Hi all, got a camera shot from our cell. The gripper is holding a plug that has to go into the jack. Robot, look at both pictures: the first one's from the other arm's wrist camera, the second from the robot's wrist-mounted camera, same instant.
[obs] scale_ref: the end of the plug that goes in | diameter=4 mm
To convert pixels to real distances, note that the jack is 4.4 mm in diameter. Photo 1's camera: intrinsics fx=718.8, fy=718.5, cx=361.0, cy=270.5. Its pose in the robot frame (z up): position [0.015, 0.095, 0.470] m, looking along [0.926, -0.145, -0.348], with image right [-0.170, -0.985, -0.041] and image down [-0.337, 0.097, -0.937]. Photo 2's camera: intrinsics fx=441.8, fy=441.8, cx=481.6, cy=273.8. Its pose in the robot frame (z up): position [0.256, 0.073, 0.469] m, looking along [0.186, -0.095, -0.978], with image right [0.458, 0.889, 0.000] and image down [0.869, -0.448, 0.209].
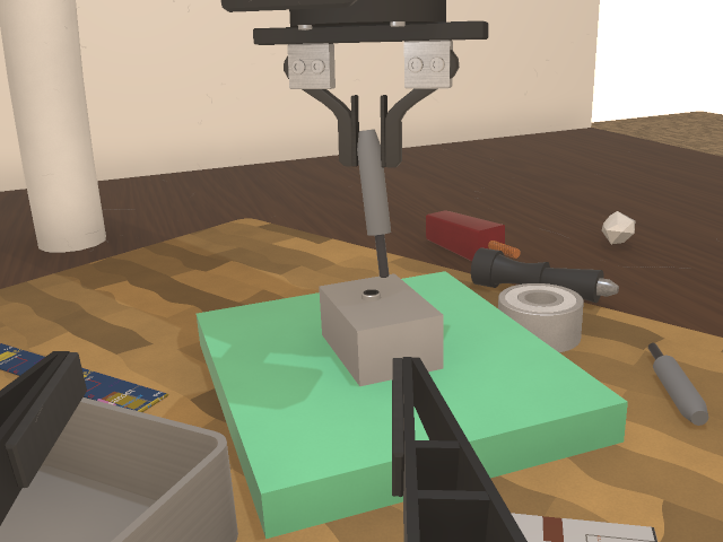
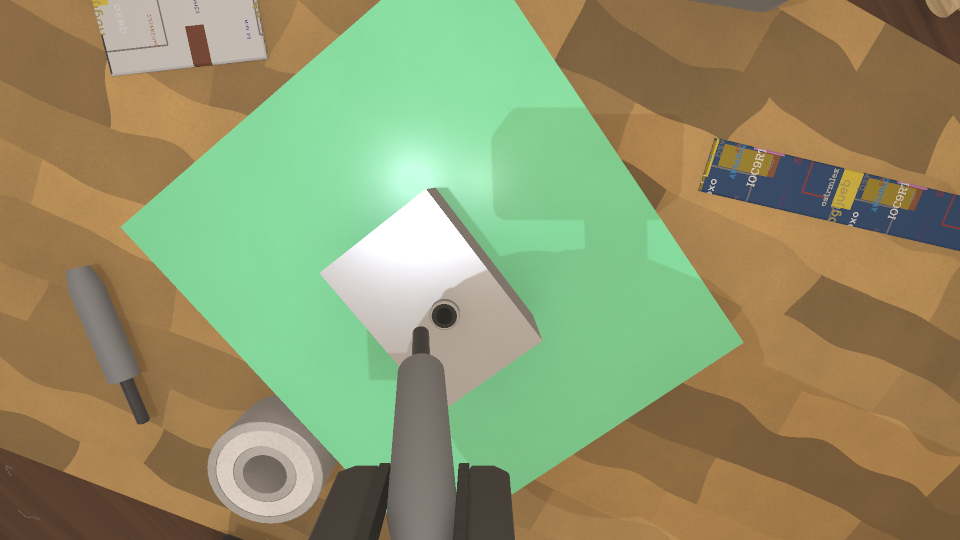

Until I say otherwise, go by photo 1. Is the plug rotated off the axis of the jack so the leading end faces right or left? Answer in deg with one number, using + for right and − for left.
+5
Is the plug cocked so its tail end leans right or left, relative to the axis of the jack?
left
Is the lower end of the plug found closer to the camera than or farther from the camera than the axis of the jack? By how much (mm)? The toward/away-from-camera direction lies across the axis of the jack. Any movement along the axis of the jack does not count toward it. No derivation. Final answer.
0.6 mm farther
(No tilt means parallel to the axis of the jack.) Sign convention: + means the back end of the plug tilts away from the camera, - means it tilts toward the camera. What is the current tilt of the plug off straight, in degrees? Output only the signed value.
+11
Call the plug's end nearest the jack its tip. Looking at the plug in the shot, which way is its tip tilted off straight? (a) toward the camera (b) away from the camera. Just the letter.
a
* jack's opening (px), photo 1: (371, 292)
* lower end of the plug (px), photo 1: (384, 277)
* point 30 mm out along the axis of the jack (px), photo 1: (368, 221)
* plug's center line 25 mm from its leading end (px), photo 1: (377, 216)
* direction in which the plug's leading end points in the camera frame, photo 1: [0.12, 0.98, 0.17]
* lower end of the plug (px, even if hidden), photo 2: (420, 332)
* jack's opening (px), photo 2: (444, 316)
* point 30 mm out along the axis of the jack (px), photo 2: (431, 363)
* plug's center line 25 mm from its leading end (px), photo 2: (421, 394)
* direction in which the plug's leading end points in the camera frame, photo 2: [-0.13, -0.35, 0.93]
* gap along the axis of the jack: 6.3 mm
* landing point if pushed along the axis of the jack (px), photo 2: (424, 324)
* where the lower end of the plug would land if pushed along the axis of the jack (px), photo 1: (385, 291)
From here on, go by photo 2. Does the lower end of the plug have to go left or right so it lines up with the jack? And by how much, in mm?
4.2 mm right
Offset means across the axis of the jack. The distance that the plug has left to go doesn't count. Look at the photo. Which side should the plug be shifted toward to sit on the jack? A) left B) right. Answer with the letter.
B
